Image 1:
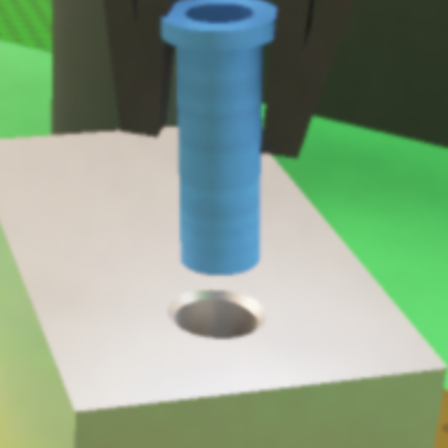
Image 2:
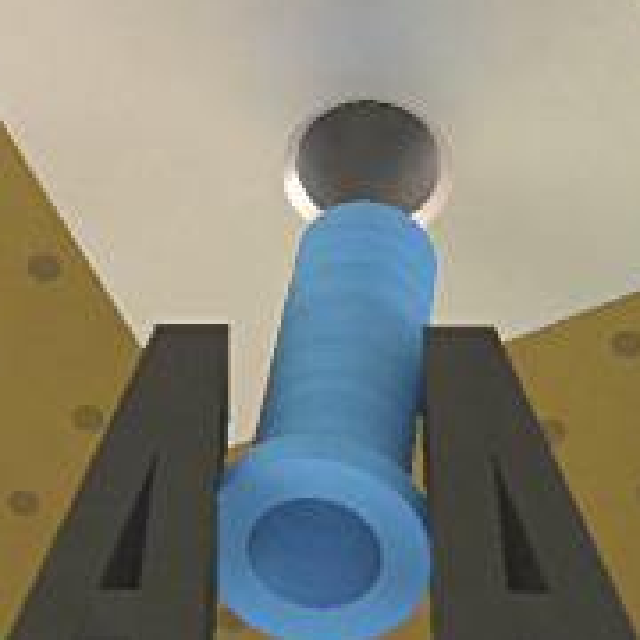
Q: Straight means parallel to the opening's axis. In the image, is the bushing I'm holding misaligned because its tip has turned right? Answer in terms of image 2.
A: Yes
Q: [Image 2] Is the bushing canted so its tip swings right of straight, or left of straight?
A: Right
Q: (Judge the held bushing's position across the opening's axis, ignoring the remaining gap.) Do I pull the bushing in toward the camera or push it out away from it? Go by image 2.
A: Pull it in toward the camera, 1.8 mm.
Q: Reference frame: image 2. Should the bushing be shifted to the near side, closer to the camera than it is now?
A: Yes
